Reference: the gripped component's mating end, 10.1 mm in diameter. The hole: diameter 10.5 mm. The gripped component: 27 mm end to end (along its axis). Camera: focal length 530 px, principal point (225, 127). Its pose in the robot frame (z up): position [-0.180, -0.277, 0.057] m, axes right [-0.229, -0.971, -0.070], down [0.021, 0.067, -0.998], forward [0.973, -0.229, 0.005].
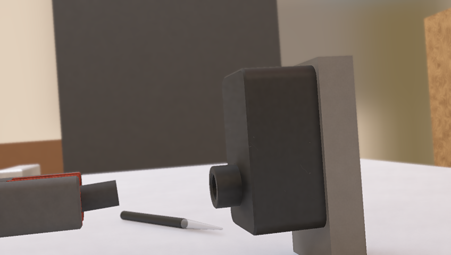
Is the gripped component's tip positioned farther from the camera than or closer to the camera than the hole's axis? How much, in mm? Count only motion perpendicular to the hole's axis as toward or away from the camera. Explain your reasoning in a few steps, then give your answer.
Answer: Tip at (117, 192), hole at (213, 187)
Gap along the axis ≈ 38.2 mm
Pushed straight in, it lands at (214, 183)
Its miss has a component of 1.4 px closer to the camera
Scale that way ≈ 0.49 px/mm
Offset = 1.4 / 0.49 = 2.9 mm
Final answer: Closer, 2.9 mm

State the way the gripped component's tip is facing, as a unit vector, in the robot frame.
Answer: [-0.01, -1.00, 0.07]

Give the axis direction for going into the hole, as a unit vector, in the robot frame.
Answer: [0.00, -1.00, 0.00]

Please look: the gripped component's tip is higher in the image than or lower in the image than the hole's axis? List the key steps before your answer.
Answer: Tip at (117, 192), hole at (213, 187)
Gap along the axis ≈ 38.2 mm
Pushed straight in, it lands at (214, 183)
Its miss has a component of 3.6 px up in the image
Scale that way ≈ 2.48 px/mm
Offset = 3.6 / 2.48 = 1.5 mm
Final answer: Higher

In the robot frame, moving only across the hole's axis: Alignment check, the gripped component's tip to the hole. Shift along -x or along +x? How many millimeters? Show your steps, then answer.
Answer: Move down in the image ≈ 1.4 mm, along [-0.10, 0.00, -0.99]
Move farther from the camera ≈ 2.8 mm, along [0.99, 0.00, -0.10]
x: 1.4 × -0.1 + 2.8 × 0.99 = 2.6 mm
Final answer: +x, 2.6 mm
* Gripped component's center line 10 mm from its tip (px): (91, 197)
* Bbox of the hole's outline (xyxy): [210, 174, 216, 200]
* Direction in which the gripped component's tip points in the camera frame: [0.96, -0.14, 0.22]
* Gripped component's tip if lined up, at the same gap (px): (117, 196)
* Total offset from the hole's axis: 3.1 mm
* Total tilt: 4 degrees
